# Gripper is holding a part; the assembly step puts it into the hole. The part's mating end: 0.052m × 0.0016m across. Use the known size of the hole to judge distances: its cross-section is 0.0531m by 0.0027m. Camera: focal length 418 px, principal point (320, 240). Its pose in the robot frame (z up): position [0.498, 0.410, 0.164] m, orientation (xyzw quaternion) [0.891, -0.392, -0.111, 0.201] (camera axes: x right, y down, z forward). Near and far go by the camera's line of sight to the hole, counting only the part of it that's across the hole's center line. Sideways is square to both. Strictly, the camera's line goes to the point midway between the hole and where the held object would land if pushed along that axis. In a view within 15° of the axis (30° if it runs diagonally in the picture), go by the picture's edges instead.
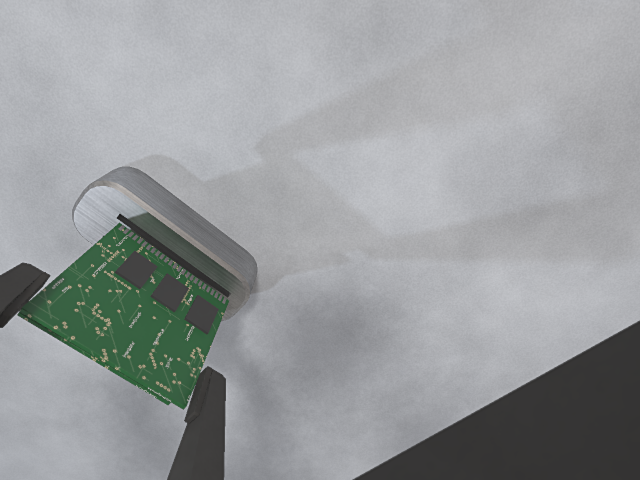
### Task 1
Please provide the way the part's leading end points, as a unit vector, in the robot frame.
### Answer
[0.00, 0.00, -1.00]
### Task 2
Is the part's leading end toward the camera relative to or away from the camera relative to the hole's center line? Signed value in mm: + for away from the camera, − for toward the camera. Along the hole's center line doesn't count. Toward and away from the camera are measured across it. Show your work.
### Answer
Leading end at (175, 264), hole at (176, 257)
Gap along the axis ≈ 1.9 mm
Pushed straight in, it lands at (177, 261)
Its miss has a component of 3.2 px away from the camera
Scale that way ≈ 2.08 px/mm
Offset = 3.2 / 2.08 = 1.5 mm
Answer: +1.5
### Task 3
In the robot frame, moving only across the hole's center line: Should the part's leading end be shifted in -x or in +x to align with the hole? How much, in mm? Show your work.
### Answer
Move right ≈ -1.4 mm, along [0.07, -1.00, 0.00]
Move away from the camera ≈ -1.5 mm, along [-1.00, -0.07, 0.00]
x: -1.4 × 0.07 + -1.5 × -1.0 = 1.4 mm
Answer: 1.4 mm +x
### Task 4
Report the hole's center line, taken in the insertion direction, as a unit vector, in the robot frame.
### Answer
[0.00, 0.00, -1.00]
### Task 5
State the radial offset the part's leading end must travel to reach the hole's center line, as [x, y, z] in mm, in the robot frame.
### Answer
[1.4, 1.5, 0.0]
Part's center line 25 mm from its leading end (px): (150, 300)
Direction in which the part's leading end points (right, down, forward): [0.04, -0.45, 0.89]
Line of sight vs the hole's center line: 35 degrees
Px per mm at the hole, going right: 2.6
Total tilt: 0 degrees
